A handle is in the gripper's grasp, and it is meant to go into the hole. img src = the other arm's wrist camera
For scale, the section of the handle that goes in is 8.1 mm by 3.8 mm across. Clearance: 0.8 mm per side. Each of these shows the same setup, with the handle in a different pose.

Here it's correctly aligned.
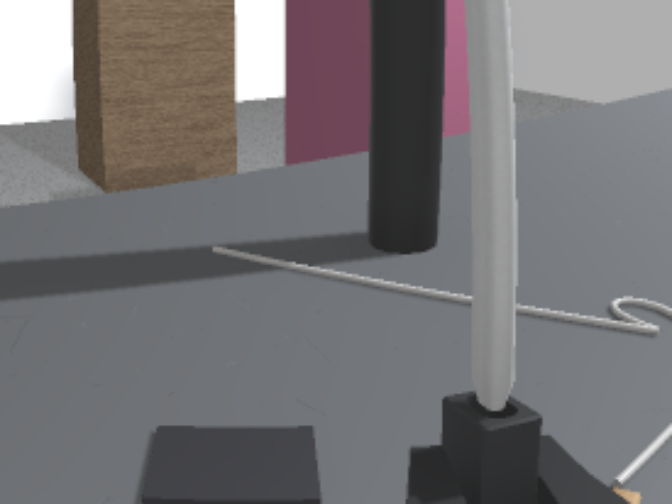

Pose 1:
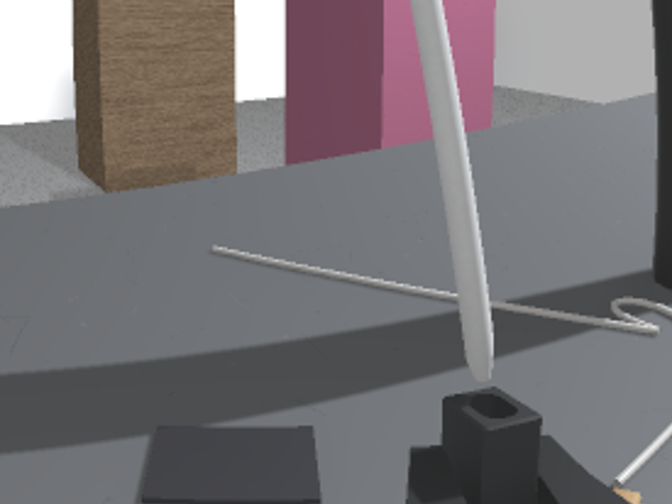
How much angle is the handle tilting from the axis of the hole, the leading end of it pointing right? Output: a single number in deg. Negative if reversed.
+7
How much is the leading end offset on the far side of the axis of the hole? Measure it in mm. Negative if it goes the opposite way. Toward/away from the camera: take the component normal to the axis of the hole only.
+4.0
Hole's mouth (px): (491, 405)

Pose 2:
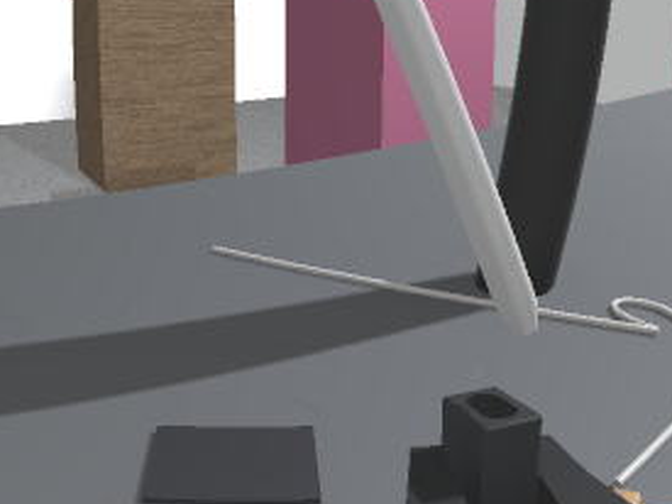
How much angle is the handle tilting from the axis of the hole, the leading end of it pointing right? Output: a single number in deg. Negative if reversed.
+18
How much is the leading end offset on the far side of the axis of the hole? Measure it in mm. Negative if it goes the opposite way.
+4.1
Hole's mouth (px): (491, 405)

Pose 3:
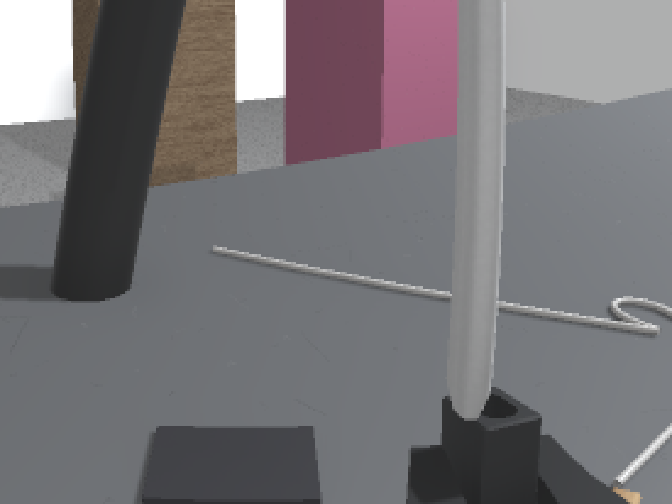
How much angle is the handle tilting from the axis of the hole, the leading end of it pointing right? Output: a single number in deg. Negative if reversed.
-3
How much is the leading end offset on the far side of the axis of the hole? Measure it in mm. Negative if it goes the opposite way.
-7.8
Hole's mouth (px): (491, 405)

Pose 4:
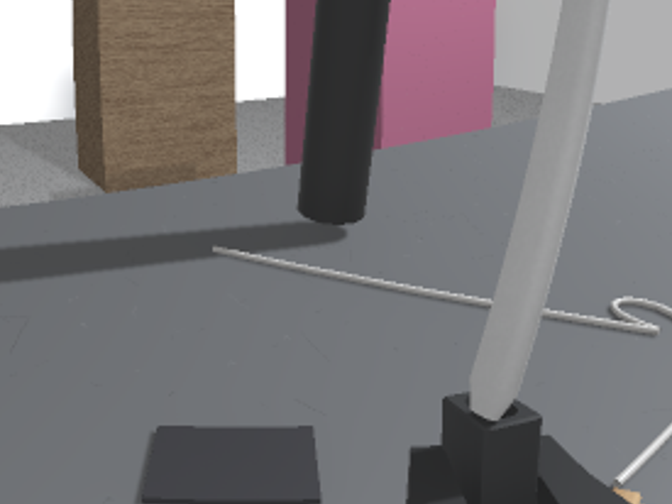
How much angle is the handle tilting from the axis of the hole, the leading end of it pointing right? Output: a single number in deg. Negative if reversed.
-15
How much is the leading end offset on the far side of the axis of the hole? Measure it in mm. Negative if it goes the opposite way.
-4.4
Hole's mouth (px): (491, 405)

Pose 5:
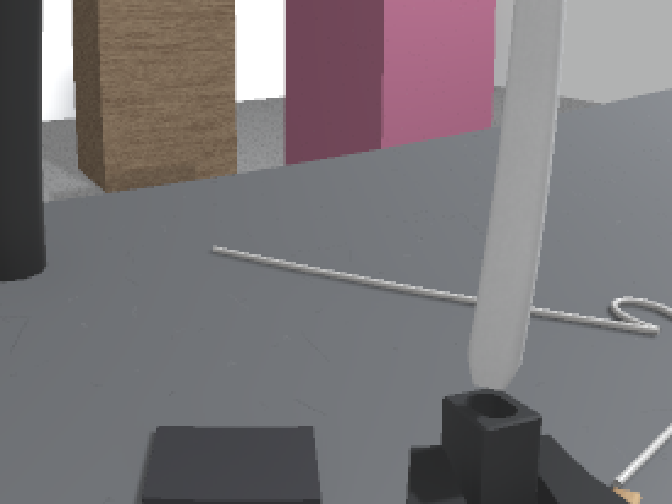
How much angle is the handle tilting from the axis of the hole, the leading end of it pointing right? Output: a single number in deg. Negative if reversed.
-9
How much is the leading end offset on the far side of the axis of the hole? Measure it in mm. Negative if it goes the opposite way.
+0.2
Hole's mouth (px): (491, 405)

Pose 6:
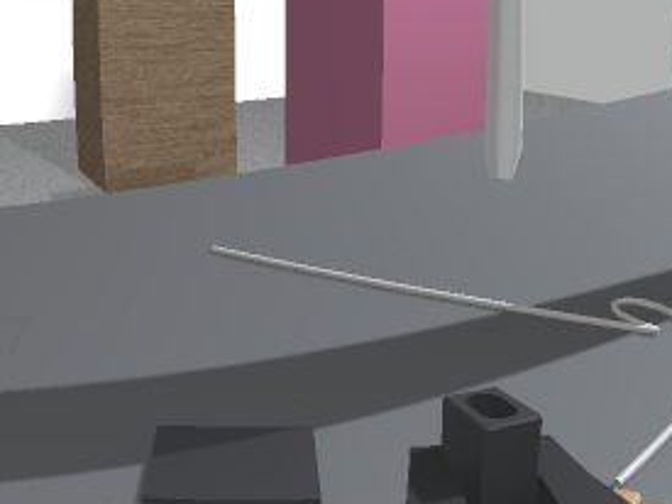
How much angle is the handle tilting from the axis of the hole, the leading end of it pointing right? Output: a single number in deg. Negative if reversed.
-4
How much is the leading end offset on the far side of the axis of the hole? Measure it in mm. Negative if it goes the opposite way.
+2.7
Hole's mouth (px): (491, 405)

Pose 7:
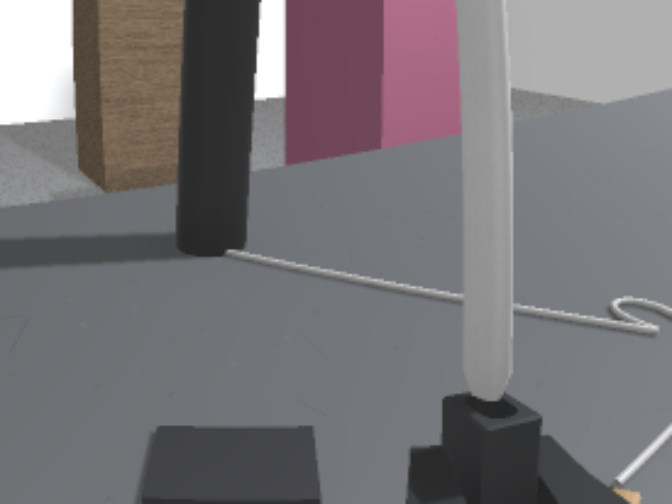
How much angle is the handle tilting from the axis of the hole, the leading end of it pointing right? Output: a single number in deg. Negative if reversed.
0
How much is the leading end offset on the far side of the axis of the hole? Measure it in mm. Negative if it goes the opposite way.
+2.8
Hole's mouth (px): (491, 405)
